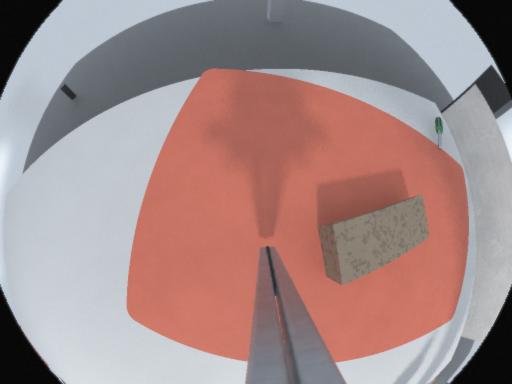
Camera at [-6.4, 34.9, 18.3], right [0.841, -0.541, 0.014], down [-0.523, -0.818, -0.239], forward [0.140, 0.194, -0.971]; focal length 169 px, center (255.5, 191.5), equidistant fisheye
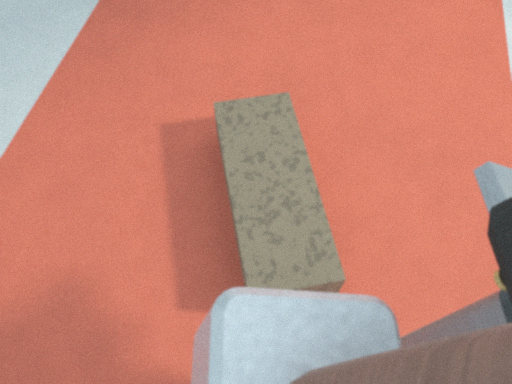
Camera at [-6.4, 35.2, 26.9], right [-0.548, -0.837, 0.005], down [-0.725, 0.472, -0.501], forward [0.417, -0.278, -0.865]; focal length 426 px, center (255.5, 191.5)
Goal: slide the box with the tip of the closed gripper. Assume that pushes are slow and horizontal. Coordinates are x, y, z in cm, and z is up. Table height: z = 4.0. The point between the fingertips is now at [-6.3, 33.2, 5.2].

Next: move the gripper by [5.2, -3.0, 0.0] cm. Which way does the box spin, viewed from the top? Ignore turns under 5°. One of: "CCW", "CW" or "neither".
neither

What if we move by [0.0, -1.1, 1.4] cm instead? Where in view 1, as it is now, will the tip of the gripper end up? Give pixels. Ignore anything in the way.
[277, 265]

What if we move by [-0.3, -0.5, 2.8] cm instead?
[271, 264]

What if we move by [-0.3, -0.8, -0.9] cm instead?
[269, 259]

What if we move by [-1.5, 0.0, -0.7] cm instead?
[250, 259]
